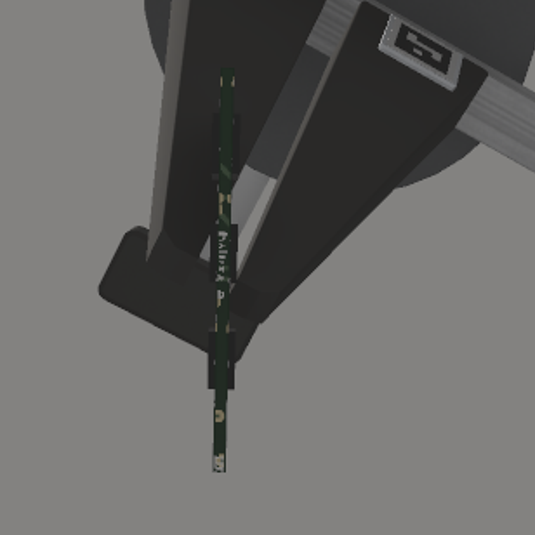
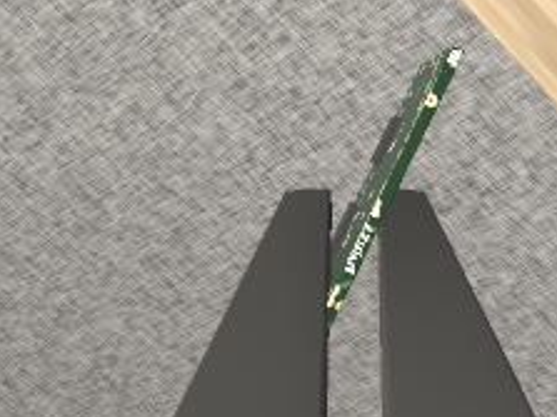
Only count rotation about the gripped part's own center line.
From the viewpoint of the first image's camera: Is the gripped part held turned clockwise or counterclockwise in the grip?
Counterclockwise

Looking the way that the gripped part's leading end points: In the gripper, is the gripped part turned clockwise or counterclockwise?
Clockwise
